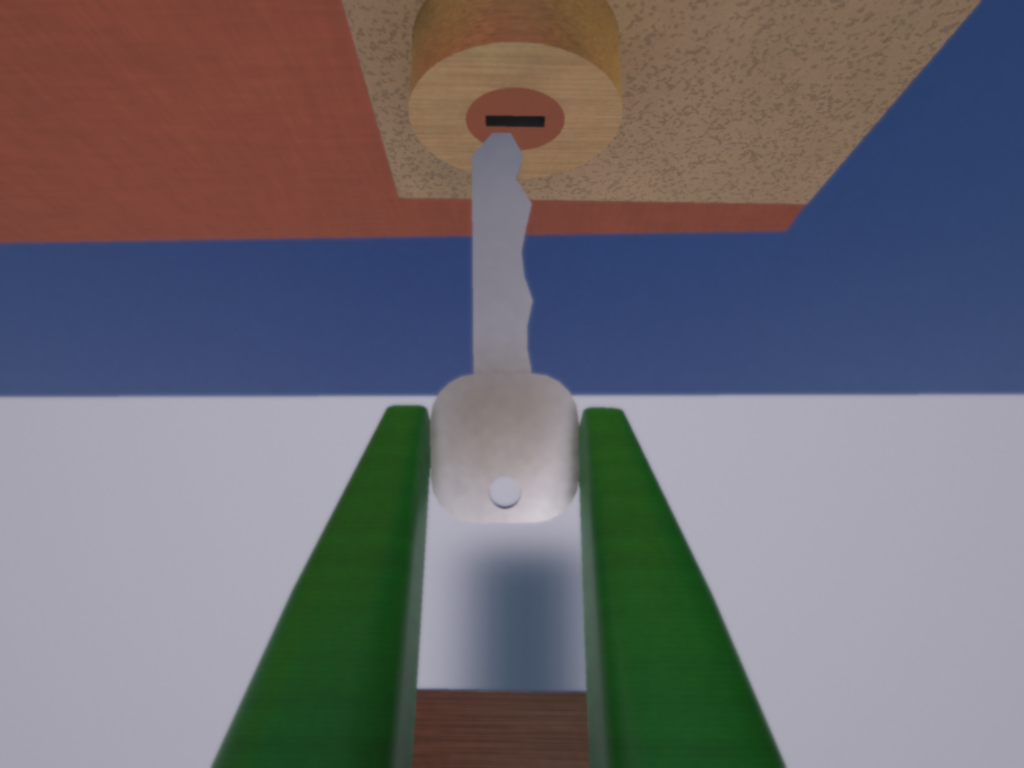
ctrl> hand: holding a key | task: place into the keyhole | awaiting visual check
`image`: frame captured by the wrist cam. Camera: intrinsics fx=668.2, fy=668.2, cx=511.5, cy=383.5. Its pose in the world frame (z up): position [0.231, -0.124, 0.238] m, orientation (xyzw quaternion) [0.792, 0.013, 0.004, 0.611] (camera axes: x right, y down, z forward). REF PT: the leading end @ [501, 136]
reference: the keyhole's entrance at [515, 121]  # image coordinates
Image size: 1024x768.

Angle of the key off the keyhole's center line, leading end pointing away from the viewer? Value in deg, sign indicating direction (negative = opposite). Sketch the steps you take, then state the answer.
If it were straight, the key would be seen about 55° from end-on
It's seen about 66° from end-on
Its back end leans 66 - 55 = 11° away from the viewer, so its leading end points toward the viewer
Final answer: -11

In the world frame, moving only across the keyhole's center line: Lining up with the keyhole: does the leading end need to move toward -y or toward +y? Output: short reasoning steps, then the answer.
Move to the right ≈ 1.8 mm, along [1.00, 0.01, 0.00]
Move away from the viewer ≈ 4.1 mm, along [0.01, -1.00, 0.00]
y: 1.8 × 0.01 + 4.1 × -1.0 = -4.1 mm
Final answer: -y

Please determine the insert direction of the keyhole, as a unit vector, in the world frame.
[0.00, 0.00, -1.00]

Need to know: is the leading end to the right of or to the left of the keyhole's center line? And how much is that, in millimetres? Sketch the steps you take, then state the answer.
Leading end at [501, 136], keyhole at [515, 121]
Gap along the axis ≈ 5.3 mm
Pushed straight in, it lands at [502, 101]
Its miss has a component of 13.3 px to the left
Scale that way ≈ 7.35 px/mm
Offset = 13.3 / 7.35 = 1.8 mm
Final answer: left, 1.8 mm

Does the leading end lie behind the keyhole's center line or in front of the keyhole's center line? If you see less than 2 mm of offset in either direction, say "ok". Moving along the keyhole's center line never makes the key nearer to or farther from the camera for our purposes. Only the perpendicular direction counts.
in front

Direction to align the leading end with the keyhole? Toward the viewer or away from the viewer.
away

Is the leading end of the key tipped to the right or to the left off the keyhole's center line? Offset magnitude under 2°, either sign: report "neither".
neither
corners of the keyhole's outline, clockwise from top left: [485, 114], [545, 115], [544, 127], [485, 126]
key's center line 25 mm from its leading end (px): [503, 325]
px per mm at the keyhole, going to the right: 7.2
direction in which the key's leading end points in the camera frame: [-0.01, -1.00, 0.06]
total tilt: 11°
